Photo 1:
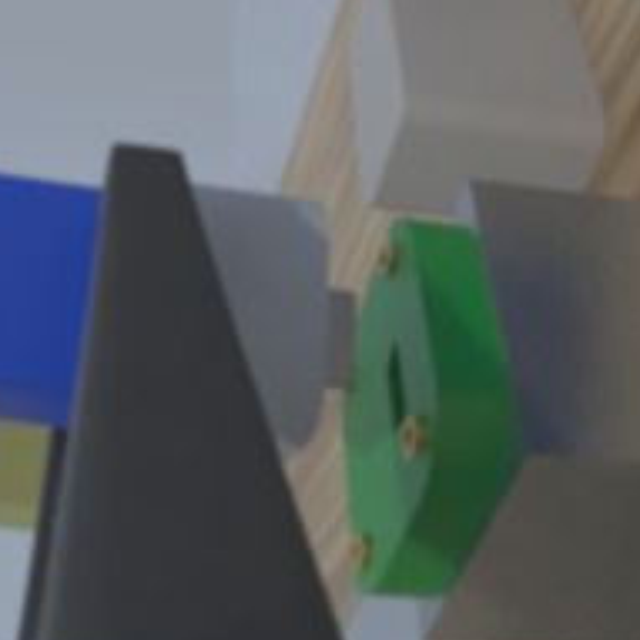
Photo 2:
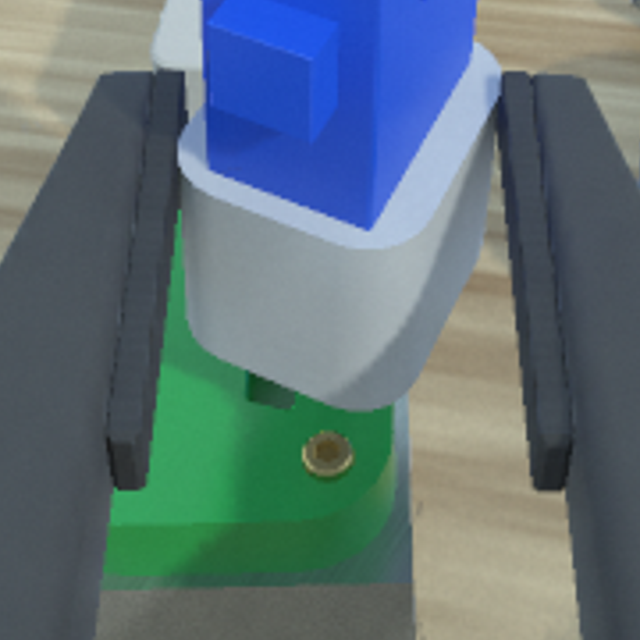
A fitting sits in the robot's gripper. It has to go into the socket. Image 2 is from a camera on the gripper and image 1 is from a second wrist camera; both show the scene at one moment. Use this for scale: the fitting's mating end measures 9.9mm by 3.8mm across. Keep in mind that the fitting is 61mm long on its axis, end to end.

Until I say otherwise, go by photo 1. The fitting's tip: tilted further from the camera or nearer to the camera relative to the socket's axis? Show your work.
If it were straight, the fitting would be seen about 77° from end-on
It's seen about 72° from end-on
Its tail end leans 77 - 72 = 5° nearer to the camera, so its tip points further from the camera
Final answer: further
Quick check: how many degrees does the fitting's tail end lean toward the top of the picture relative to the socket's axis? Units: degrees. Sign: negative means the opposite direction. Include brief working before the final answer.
Tip at (349, 344)
30 mm back along its center line: (41, 304)
If it were straight, that would be at (39, 309)
The difference has a component of 4.4 px toward the top of the picture
At about 10.65 px/mm, that's 4.4 / 10.65 = 0.4 mm
Its tail end leans asin(0.4 / 30) = 1° that way, so its tip points toward the bottom of the picture
Final answer: 1
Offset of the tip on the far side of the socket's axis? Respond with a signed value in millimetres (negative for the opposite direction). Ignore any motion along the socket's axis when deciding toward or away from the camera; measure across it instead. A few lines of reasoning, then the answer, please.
Photo 1: tip at (349, 344), socket at (395, 388)
Photo 2: tip at (337, 313), socket at (272, 359)
Let g be the gap along the axis, d the offset away from photo 1's camera, and s the offset downward in photo 1
s ≈ -3.9 mm
In photo 1 it looks 4.9 mm out along the axis: 0.96 g + 0.26 d = 4.9
In photo 2 it looks 6.0 mm across the axis (right is positive): -0.63 d - 0.78 s = 6.0
Solving: g = 6.4 mm, d = -4.7 mm
Final answer: -4.7
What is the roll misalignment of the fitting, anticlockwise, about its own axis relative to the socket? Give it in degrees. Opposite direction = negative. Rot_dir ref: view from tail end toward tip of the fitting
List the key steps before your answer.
Across its tip, its midline runs from (348, 389) to (350, 300)
Matched to the socket, that would run from (355, 380) to (343, 310)
So it's rolled about 25° clockwise
Final answer: -25
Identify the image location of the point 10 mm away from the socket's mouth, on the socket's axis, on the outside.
(299, 378)
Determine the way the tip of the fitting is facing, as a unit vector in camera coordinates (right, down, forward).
[0.98, 0.15, 0.12]
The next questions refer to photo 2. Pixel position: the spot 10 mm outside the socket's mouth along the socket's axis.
(263, 283)
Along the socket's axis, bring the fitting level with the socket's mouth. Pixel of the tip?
(341, 360)
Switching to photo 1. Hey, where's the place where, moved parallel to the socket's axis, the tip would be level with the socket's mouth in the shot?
(412, 350)
